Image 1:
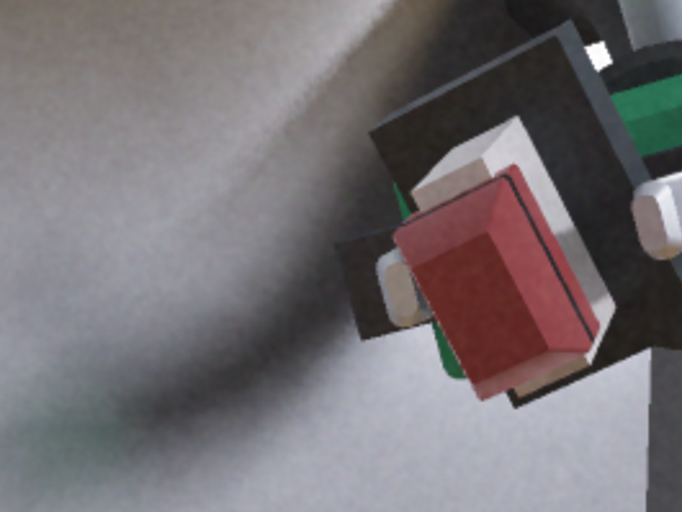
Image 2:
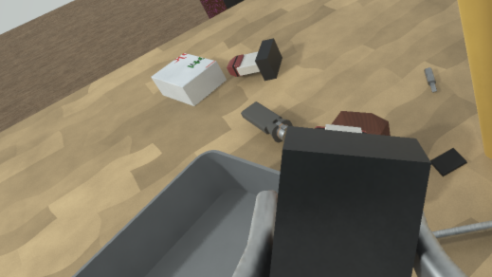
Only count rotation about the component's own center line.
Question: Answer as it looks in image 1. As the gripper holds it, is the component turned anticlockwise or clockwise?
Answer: Anticlockwise
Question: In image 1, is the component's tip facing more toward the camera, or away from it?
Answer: Toward
